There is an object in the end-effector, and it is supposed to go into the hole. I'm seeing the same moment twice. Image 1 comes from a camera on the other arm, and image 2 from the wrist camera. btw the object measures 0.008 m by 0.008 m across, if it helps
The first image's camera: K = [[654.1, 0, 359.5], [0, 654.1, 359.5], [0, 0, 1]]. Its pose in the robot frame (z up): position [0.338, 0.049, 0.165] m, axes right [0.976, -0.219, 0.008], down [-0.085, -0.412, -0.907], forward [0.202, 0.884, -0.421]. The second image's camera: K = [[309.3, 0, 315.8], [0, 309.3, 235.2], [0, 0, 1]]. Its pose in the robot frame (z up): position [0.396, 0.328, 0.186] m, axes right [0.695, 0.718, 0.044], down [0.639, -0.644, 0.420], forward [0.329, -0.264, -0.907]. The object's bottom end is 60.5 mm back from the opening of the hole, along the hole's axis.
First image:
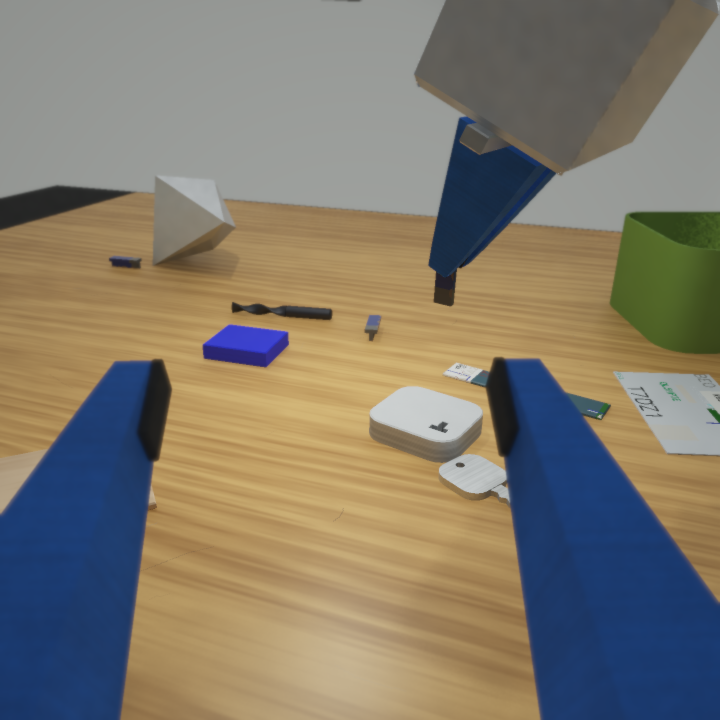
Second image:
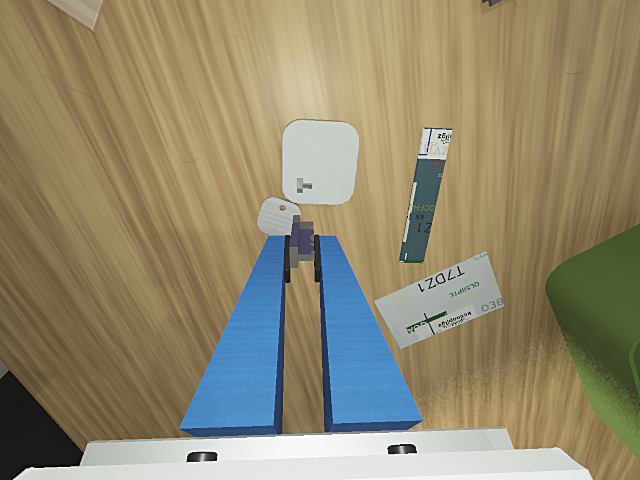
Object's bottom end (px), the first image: (446, 301)
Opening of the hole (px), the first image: (441, 426)
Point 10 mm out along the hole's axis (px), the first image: (442, 406)
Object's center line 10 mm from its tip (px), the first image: (448, 279)
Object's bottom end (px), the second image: (303, 224)
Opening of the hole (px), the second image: (304, 186)
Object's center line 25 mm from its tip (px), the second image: (302, 256)
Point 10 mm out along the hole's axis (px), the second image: (304, 191)
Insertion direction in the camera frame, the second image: [-0.04, -0.42, 0.91]
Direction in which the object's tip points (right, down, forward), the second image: [-0.02, -0.45, 0.89]
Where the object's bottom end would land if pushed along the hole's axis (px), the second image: (302, 183)
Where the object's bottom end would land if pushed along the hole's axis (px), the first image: (437, 426)
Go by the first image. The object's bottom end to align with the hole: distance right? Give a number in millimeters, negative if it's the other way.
1.6
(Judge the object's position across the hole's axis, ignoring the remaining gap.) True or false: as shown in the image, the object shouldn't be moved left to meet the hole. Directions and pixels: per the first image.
True
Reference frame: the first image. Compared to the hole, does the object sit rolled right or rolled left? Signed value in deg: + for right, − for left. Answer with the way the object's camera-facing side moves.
2
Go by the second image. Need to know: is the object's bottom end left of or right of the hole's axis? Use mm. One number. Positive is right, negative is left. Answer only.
-0.9
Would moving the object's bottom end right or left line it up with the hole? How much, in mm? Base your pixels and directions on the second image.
Right, 0.9 mm
